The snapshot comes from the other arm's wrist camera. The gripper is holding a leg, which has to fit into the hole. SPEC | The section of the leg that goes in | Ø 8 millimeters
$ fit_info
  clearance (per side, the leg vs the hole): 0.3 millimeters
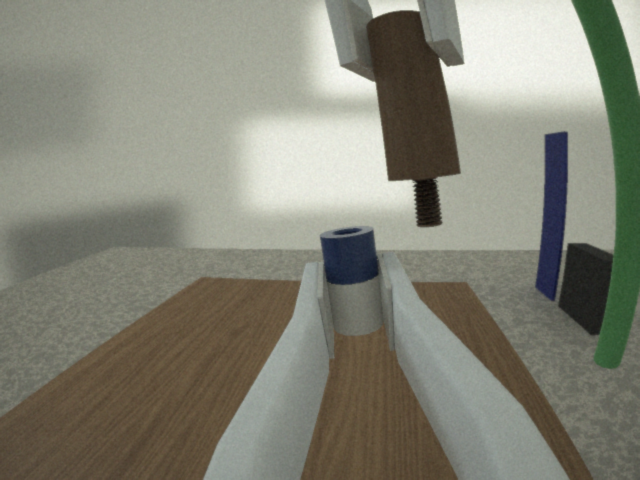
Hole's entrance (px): (346, 231)
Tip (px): (429, 224)
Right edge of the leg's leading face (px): (442, 223)
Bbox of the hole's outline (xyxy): [333, 228, 359, 234]
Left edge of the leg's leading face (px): (416, 226)
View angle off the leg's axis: 80°
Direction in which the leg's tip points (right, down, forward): [0.15, 0.97, 0.19]
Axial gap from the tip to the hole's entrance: 1 mm
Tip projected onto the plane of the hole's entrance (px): (429, 227)
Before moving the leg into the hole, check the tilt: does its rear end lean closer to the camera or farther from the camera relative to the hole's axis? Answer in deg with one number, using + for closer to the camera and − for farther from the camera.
0
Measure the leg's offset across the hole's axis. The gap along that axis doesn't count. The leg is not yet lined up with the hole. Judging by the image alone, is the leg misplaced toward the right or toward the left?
Toward the right
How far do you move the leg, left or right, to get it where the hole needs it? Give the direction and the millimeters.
25 mm left
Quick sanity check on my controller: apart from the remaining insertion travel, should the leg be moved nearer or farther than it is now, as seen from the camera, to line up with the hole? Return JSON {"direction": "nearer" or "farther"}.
{"direction": "farther"}
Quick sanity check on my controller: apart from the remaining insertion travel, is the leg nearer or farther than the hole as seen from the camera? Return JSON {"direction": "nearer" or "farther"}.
{"direction": "nearer"}
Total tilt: 0°
